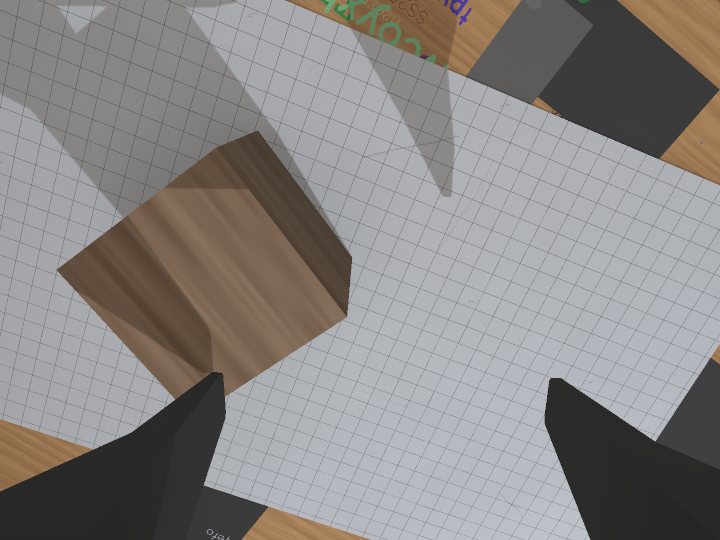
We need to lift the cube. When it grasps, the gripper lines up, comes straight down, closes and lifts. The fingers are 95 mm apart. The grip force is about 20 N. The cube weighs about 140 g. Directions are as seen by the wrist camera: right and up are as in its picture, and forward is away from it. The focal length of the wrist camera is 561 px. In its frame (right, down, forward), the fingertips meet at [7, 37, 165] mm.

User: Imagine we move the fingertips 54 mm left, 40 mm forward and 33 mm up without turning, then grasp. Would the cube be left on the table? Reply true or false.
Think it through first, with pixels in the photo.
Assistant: Open fingertips: [104, 280] and [363, 284]
Their height above the table: 24 mm
Way in: clear.
The fingers overlap it by 37 mm from their tips.
Width at the pads: 83 mm
Once gripped, the pads press on it about 10° from head-on.
Weight: about 140 g
Center of mass: [227, 262], 11 mm horizontally from the middle of where it's gripped
The pads can hold that.
Answer: false
